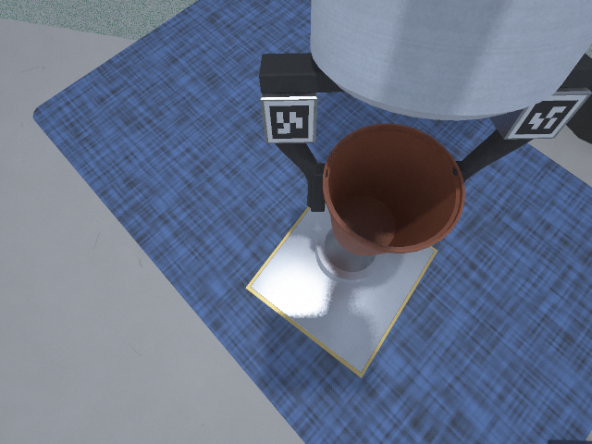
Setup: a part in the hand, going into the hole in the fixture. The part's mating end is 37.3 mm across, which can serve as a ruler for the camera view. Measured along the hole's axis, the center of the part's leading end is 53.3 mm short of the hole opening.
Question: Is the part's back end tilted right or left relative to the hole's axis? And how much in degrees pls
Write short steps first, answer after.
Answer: Lower end at (364, 224)
50 mm back along its center line: (389, 188)
If it were straight, that would be at (388, 188)
The difference has a component of 0.9 px right
At about 2.42 px/mm, that's 0.9 / 2.42 = 0.4 mm
Its back end leans asin(0.4 / 50) = 0° that way
Answer: 0°
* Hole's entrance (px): (350, 245)
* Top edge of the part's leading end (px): (361, 194)
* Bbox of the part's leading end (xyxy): [331, 194, 396, 256]
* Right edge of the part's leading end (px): (396, 224)
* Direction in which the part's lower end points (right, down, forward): [0.01, 0.31, 0.95]
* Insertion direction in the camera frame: [0.02, 0.31, 0.95]
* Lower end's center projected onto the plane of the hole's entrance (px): (349, 245)
